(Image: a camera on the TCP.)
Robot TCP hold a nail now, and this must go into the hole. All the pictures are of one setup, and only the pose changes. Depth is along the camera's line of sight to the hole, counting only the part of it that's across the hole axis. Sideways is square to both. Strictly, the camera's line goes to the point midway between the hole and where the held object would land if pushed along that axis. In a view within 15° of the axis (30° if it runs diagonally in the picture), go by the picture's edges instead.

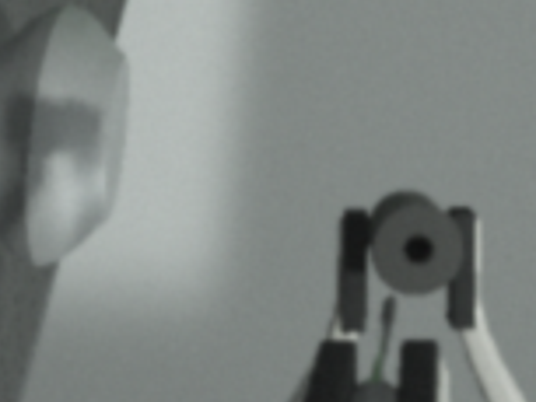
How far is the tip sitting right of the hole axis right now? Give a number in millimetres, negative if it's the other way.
-5.1
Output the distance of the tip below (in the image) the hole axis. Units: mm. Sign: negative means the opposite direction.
+6.5
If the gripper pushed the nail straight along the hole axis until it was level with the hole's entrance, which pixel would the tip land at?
[389, 286]
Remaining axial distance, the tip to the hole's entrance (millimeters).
Unclear when looking along the axis: probably 2 to 18 mm. A side view would help.

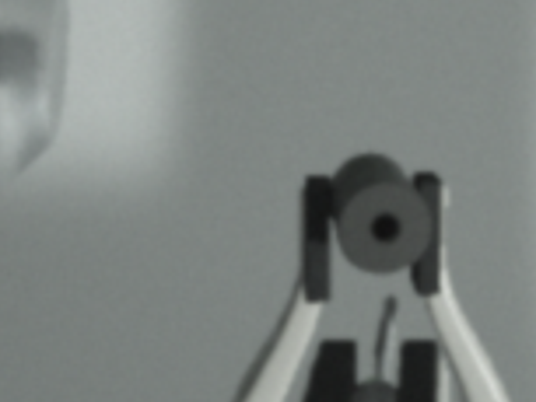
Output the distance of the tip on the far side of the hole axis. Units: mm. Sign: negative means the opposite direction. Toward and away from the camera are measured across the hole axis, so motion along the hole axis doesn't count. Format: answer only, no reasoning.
+9.6
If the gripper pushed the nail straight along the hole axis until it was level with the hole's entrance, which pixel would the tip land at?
[387, 283]
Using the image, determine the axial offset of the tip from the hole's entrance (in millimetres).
6.1

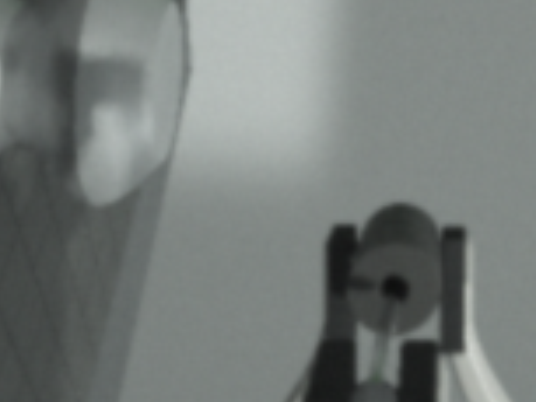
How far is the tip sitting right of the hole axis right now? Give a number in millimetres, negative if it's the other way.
0.0
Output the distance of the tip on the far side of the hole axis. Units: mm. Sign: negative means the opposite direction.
0.0
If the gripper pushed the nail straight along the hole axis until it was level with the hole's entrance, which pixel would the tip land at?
[392, 290]
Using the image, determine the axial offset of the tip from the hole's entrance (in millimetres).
2.5

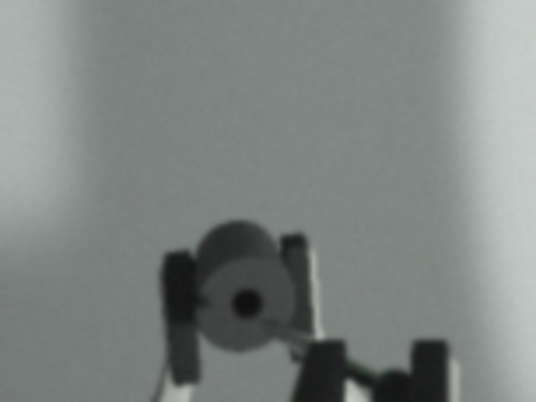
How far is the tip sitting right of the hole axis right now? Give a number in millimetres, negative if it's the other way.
+1.9
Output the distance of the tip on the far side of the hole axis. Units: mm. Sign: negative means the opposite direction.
+0.5
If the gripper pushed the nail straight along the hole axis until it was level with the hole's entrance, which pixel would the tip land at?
[257, 304]
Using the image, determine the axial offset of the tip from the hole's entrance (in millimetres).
8.9

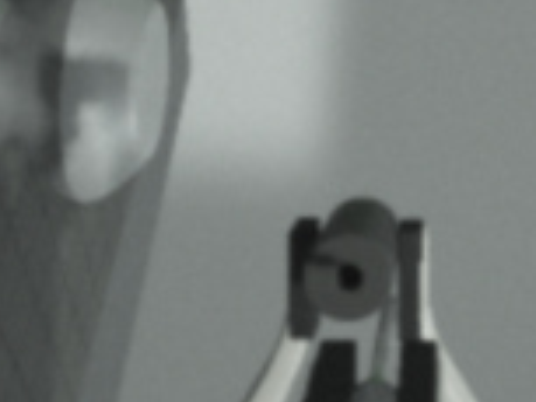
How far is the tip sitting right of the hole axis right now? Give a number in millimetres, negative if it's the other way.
+8.4
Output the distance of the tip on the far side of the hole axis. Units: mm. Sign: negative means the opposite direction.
-2.8
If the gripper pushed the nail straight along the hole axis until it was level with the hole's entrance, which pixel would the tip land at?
[395, 274]
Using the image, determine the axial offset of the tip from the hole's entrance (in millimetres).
10.8

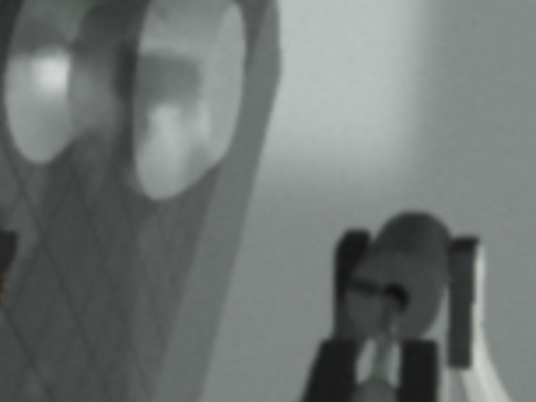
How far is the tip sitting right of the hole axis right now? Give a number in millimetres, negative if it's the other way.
-0.3
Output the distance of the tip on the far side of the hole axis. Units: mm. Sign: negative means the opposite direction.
-0.6
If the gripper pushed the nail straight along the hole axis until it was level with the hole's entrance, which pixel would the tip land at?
[392, 294]
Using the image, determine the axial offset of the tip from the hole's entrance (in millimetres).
0.2

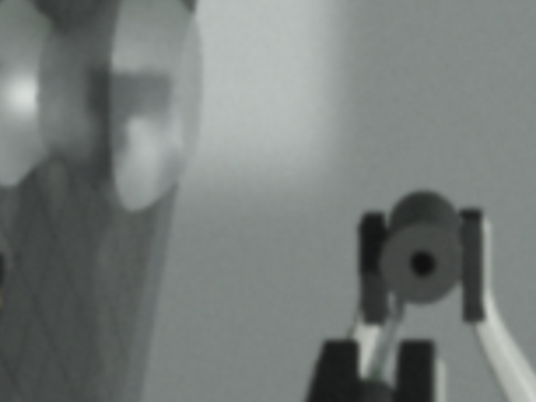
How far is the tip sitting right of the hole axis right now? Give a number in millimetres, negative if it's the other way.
-2.9
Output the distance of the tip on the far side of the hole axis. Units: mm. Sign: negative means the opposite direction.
-1.2
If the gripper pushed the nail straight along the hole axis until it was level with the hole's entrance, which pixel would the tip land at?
[407, 257]
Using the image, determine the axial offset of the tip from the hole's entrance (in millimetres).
22.0

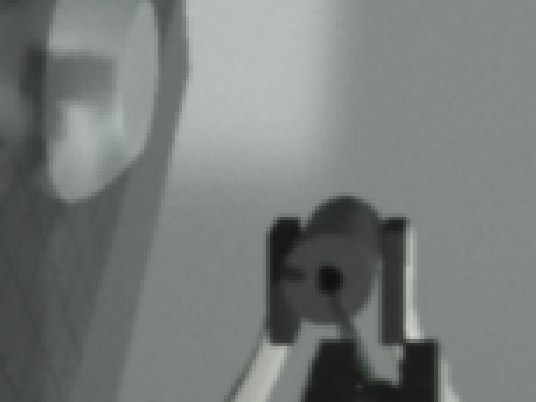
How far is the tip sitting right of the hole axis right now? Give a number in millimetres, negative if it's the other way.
+1.9
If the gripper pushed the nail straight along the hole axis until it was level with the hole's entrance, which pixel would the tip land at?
[336, 283]
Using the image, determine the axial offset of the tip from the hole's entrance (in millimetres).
6.1
